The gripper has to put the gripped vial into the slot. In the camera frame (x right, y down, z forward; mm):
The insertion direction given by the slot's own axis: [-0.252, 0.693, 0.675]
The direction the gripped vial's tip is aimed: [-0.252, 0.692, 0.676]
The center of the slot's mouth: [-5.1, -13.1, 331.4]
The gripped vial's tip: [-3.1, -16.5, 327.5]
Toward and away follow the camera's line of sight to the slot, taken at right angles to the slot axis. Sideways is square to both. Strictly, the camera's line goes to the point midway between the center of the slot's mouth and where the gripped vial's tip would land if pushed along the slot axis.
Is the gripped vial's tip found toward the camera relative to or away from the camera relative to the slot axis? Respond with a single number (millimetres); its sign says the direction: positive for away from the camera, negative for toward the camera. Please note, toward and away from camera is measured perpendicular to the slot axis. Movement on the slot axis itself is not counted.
-0.3
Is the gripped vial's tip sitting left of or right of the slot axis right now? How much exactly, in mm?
0.8 mm right
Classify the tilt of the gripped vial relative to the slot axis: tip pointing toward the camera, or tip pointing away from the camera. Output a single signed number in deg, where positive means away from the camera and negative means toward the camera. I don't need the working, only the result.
0
